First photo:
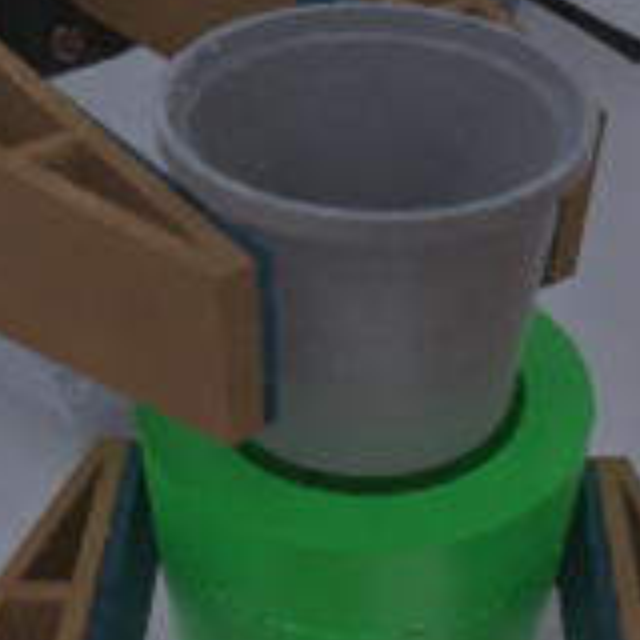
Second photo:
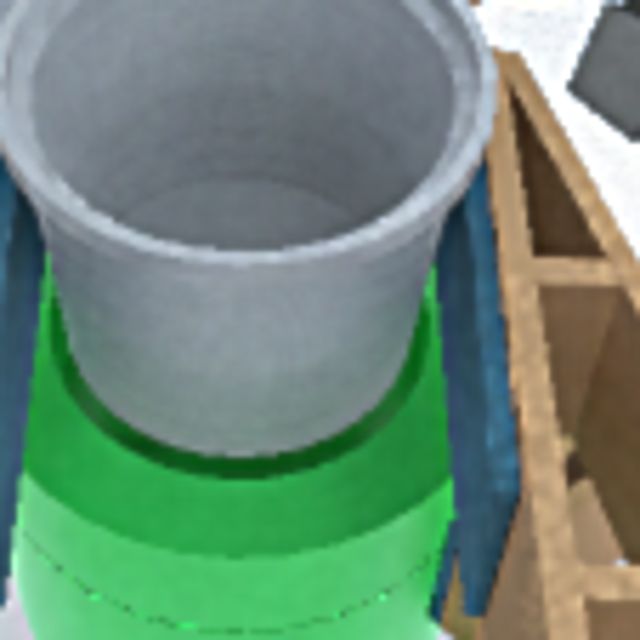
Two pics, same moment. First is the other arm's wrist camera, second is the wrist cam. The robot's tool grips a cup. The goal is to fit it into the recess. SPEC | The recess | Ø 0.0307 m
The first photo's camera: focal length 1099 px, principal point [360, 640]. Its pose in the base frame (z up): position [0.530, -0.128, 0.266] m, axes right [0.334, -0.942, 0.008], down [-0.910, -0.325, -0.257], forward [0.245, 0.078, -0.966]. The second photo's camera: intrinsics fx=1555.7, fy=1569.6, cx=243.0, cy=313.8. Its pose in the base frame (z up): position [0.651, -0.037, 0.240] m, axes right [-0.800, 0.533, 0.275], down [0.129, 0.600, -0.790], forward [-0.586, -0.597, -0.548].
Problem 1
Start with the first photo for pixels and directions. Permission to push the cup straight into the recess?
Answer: Yes. It's lined up and straight, so guide it straight in.
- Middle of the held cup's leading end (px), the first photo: [365, 374]
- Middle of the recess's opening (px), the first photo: [365, 382]
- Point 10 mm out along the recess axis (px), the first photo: [368, 291]
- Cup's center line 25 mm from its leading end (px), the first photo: [375, 111]
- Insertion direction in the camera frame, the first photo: [-0.03, 0.62, 0.79]
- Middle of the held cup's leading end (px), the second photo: [239, 307]
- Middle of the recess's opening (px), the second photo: [239, 315]
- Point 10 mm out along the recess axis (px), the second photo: [240, 233]
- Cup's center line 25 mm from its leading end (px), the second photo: [243, 78]
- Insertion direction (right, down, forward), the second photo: [-0.01, 0.61, 0.79]
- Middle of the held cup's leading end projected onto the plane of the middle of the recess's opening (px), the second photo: [239, 315]
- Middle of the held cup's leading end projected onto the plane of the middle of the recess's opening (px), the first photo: [365, 382]
